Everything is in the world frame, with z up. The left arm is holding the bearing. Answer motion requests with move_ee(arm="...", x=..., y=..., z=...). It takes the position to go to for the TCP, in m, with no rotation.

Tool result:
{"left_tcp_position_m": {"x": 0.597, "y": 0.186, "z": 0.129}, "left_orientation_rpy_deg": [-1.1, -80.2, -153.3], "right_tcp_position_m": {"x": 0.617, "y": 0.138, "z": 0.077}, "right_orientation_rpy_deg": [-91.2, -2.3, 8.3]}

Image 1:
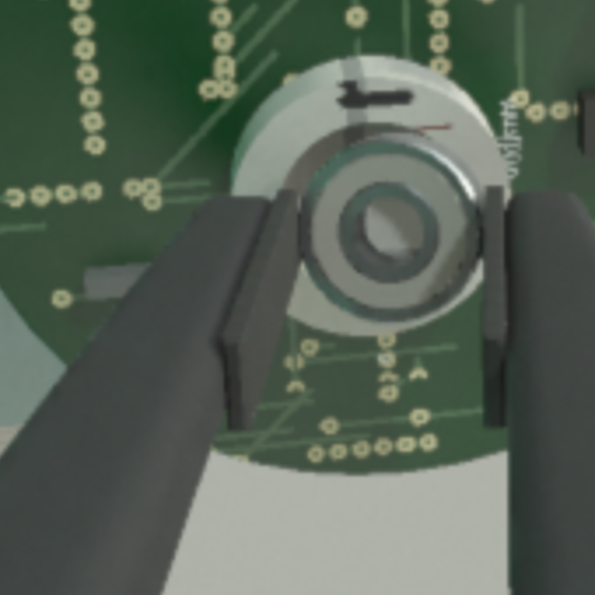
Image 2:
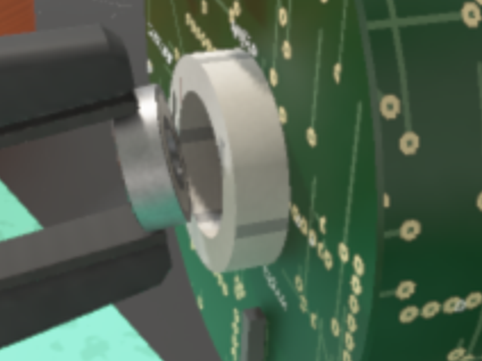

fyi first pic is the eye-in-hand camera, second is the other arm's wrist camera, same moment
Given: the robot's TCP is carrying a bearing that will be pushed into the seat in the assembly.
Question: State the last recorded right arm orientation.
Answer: [-91.2, -2.3, 8.3]
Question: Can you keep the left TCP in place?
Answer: move_ee(arm="left", x=0.597, y=0.186, z=0.129)
